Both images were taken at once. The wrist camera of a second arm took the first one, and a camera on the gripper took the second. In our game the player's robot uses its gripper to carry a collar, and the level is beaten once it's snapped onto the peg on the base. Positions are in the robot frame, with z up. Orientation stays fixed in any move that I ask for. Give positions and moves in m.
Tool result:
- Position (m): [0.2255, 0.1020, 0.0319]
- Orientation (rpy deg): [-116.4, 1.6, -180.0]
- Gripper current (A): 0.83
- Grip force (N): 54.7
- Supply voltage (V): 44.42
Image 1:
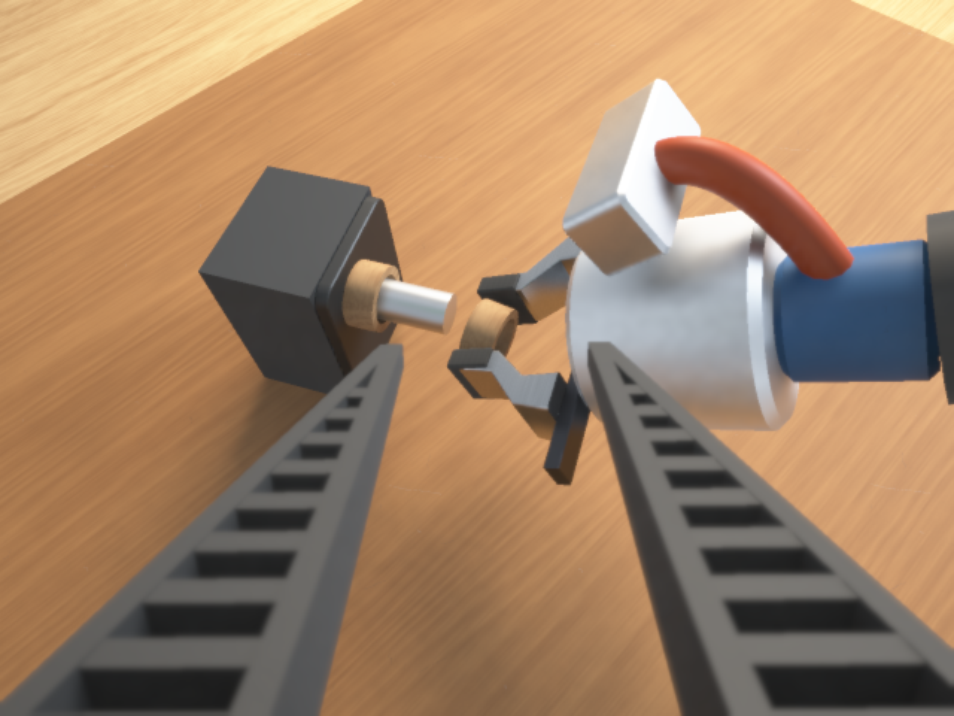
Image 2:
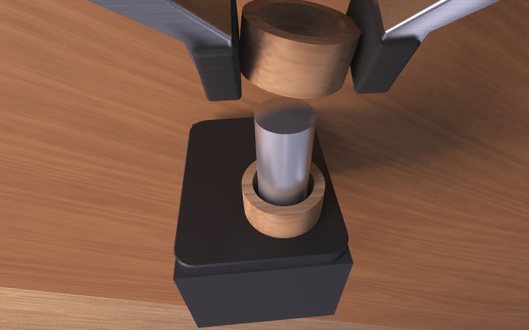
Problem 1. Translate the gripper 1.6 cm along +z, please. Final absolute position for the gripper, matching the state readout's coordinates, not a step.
[0.2255, 0.1020, 0.0479]
